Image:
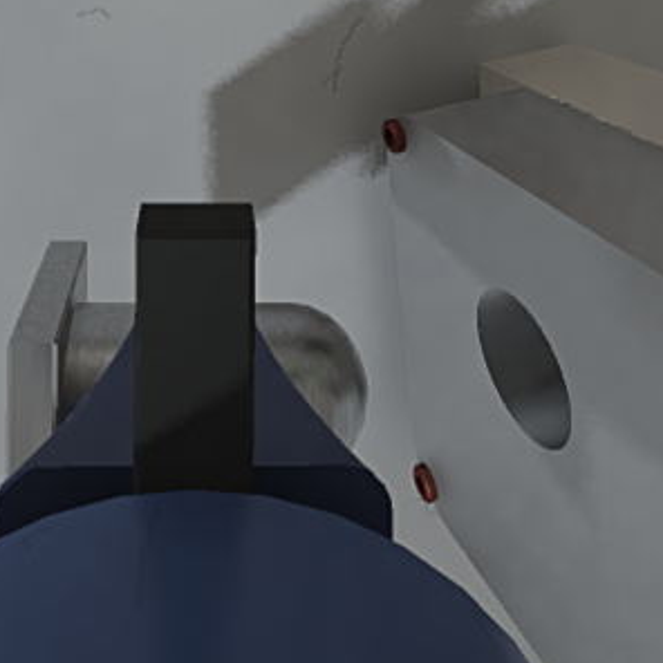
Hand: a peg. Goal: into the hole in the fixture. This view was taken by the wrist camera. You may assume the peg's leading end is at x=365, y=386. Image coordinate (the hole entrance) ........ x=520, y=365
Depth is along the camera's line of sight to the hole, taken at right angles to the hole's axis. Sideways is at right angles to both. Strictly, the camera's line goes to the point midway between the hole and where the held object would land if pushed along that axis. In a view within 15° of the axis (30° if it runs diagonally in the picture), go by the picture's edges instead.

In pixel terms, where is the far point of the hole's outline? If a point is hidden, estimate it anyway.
x=490, y=375
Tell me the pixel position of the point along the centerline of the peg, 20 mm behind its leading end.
x=230, y=386
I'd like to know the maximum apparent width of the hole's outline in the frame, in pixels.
175
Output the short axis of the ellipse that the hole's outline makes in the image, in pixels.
67
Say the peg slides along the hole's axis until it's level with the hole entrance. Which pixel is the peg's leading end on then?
x=539, y=326
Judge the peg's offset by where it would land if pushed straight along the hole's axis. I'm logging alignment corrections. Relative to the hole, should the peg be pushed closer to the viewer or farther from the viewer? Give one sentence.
It should be pushed farther from the viewer.
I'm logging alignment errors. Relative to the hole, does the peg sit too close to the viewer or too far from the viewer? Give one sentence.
It sits too close to the viewer.
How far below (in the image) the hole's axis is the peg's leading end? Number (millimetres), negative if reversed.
-4.1
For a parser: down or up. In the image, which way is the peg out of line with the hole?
up
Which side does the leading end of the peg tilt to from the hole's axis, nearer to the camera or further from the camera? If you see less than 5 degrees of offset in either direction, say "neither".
nearer
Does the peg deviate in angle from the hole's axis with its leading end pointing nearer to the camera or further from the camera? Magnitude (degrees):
9 degrees nearer
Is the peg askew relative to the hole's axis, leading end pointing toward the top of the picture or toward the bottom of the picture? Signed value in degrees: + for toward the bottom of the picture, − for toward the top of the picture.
+16
